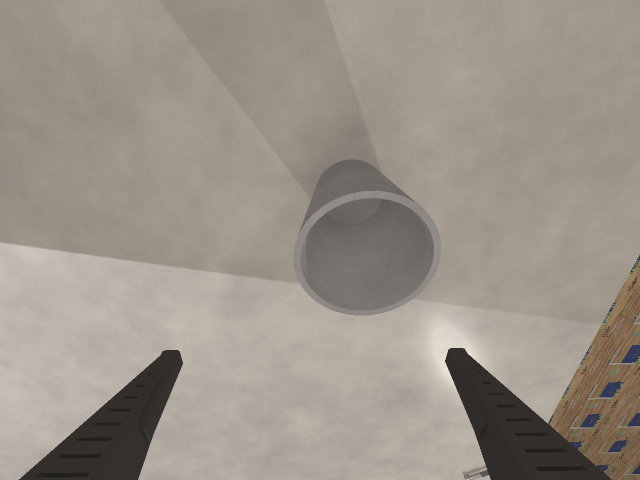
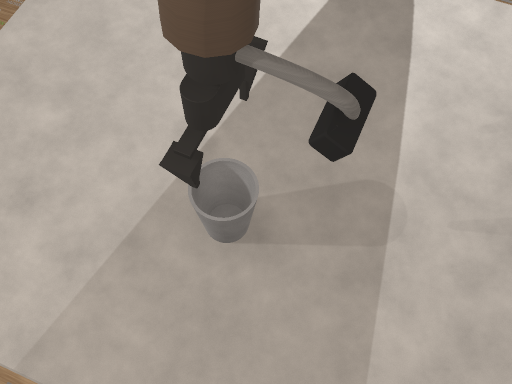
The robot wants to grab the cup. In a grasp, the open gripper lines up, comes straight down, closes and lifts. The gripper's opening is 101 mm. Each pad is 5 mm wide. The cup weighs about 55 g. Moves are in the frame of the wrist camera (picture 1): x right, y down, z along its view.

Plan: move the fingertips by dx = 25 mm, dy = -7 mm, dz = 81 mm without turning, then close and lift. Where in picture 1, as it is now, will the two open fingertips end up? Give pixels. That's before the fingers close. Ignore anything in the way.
(276, 299) and (437, 298)

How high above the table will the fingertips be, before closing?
58 mm

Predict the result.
The fingers miss it, and close on air.
